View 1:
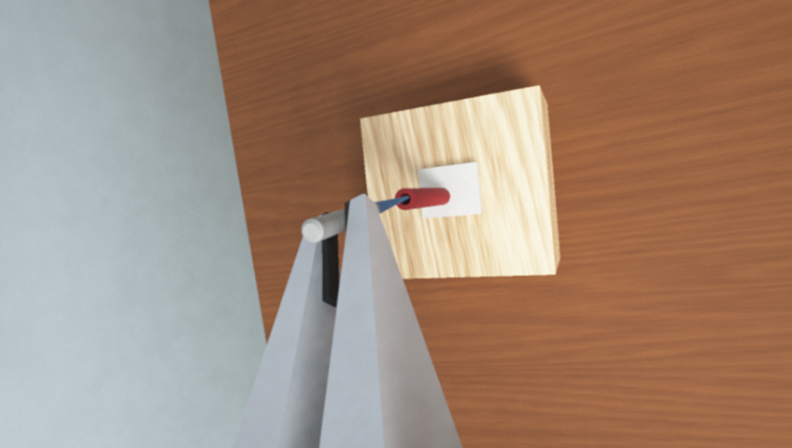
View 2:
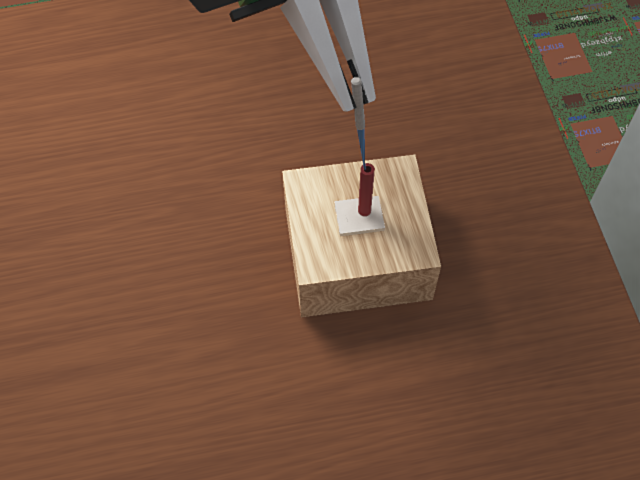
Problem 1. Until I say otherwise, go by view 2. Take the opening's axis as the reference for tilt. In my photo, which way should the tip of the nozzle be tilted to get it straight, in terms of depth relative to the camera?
Away from the camera
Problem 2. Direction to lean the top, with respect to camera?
Toward the camera.
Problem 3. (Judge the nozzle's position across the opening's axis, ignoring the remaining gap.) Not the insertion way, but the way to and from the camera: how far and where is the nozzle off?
1.3 mm too close to the camera
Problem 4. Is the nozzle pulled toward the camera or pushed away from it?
pulled
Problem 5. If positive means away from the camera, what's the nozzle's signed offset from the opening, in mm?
-1.3 mm
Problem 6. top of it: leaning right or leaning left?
left
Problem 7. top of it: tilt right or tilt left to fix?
right
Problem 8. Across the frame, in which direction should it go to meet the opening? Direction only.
right
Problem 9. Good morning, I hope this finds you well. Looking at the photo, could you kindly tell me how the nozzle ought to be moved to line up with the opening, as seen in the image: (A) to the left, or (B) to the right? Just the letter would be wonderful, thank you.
B
